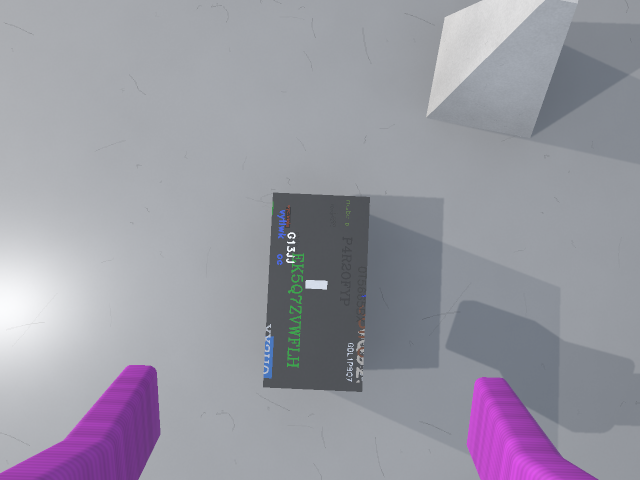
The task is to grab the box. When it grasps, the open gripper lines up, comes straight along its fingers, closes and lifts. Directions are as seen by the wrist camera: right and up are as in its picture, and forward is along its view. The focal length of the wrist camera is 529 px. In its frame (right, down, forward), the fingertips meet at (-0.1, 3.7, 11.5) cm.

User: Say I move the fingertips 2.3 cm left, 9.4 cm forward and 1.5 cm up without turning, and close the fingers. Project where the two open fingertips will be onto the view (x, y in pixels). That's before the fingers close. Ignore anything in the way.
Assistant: (171, 291) and (343, 297)

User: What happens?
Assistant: A finger hits the box on the way in.

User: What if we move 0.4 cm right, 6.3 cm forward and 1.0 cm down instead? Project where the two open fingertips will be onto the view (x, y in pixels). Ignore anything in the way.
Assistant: (229, 375) and (430, 382)

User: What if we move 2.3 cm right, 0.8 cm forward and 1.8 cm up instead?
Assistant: (267, 314) and (560, 325)
